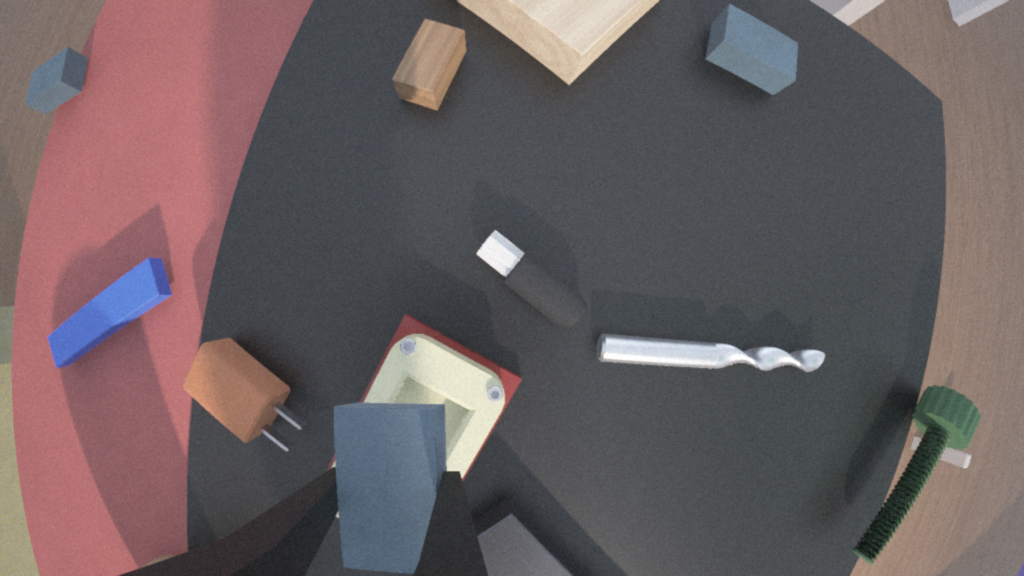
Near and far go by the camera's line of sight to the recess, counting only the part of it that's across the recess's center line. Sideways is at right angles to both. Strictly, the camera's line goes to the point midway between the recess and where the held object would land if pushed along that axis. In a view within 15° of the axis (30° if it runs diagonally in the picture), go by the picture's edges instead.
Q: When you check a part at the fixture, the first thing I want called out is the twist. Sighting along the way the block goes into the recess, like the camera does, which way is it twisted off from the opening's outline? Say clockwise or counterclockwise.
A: counterclockwise

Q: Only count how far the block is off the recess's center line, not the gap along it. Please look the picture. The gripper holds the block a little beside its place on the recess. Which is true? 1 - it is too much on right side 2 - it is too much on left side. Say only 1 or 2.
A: 1

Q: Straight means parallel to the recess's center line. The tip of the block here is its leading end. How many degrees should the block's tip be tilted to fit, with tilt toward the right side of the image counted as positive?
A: -7°

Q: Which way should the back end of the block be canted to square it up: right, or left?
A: It should be canted right.

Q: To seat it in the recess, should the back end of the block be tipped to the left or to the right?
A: right

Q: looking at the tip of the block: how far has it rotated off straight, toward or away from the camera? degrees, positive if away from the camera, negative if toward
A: +10°

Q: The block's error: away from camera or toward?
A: Toward the camera.

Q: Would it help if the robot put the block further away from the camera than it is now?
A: Yes

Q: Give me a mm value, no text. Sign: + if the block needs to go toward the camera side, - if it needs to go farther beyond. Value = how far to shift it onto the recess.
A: -7.9
